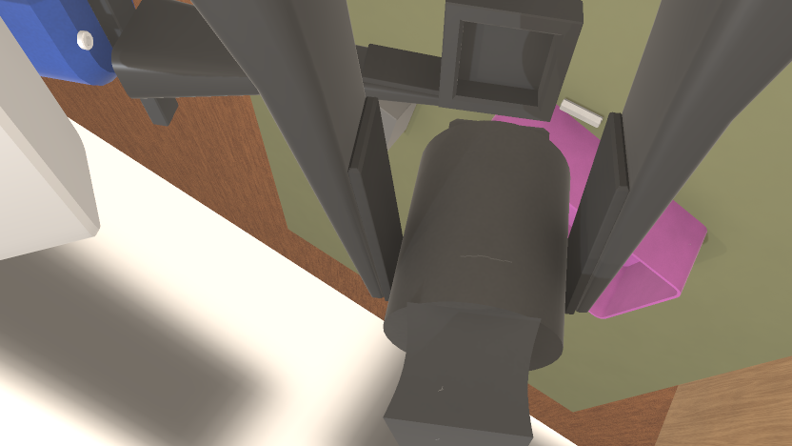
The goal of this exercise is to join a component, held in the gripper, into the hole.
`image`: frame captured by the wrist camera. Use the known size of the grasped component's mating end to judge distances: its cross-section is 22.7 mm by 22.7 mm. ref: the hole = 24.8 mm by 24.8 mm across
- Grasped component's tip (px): [497, 152]
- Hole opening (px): [503, 69]
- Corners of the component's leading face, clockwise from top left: [457, 118], [543, 127], [533, 183], [457, 174]
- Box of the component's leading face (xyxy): [457, 118, 543, 183]
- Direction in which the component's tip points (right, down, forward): [0.12, -0.87, 0.48]
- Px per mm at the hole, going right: 3.6
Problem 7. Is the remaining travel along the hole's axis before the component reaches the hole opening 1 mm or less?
No
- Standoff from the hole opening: 31 mm
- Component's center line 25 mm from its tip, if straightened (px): [492, 238]
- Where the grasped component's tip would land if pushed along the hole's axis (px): [502, 67]
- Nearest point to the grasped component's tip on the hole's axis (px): [498, 154]
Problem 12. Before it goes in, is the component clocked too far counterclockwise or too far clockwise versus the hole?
counterclockwise
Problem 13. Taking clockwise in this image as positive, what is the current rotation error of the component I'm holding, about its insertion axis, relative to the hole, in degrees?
-5°
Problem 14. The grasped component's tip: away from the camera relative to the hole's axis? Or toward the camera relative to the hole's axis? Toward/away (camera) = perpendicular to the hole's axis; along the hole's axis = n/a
Toward
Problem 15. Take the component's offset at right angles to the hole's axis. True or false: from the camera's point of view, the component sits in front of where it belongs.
True
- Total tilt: 3°
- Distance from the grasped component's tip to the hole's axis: 1 mm
